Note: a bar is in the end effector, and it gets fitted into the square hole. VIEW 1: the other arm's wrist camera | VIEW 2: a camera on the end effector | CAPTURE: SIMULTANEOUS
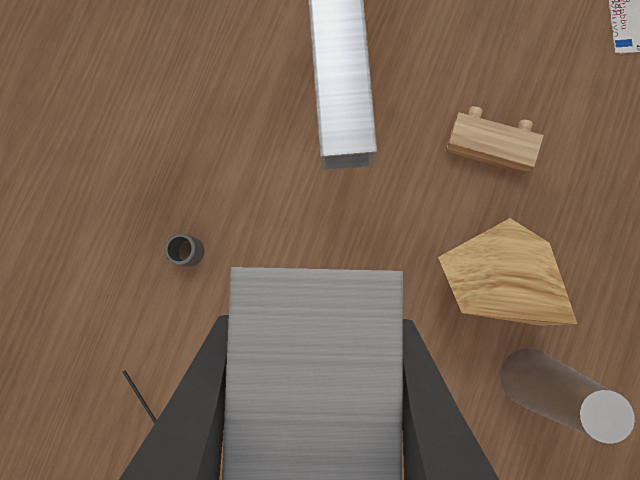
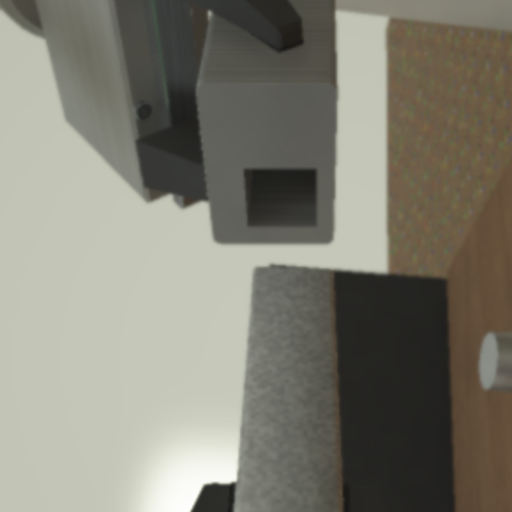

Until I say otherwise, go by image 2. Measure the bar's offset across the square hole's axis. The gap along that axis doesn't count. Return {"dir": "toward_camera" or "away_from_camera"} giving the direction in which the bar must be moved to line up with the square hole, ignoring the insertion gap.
{"dir": "toward_camera"}
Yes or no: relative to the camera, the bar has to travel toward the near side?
Yes
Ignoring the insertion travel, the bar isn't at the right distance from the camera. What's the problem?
It's too far from the camera.
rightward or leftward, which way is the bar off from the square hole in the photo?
rightward
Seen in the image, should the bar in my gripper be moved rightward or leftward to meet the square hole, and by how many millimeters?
Leftward, 3.1 mm
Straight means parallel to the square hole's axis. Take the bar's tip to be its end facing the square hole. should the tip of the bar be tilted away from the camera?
no
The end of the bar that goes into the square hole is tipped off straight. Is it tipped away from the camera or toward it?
away
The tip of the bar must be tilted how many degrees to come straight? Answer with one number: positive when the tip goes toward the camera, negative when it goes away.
+6°
